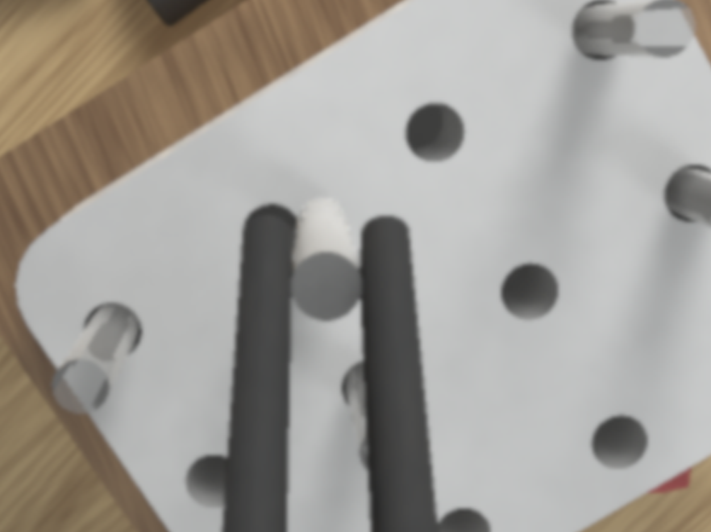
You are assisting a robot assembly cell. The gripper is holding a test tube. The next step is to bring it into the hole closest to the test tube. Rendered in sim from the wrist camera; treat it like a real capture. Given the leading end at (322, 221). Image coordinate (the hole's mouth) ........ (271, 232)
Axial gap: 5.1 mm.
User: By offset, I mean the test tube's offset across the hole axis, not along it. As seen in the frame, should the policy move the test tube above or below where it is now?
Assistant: Below
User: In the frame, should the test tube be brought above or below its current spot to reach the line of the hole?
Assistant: Below
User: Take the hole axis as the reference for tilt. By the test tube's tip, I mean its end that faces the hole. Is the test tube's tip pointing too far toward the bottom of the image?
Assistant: Yes
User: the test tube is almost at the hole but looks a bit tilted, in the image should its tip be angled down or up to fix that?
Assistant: its tip should be angled up.
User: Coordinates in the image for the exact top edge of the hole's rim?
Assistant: (271, 203)
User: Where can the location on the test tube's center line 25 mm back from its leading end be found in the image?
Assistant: (323, 244)
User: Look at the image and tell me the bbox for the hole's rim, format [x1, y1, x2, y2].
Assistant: [242, 203, 301, 262]
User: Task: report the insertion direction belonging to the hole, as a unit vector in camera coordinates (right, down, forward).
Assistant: [-0.03, -0.18, 0.98]
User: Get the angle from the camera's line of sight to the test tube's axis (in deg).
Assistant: 8
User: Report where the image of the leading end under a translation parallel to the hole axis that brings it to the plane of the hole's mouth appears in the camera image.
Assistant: (320, 216)
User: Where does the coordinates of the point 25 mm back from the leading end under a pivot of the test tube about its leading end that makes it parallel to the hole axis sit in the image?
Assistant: (328, 248)
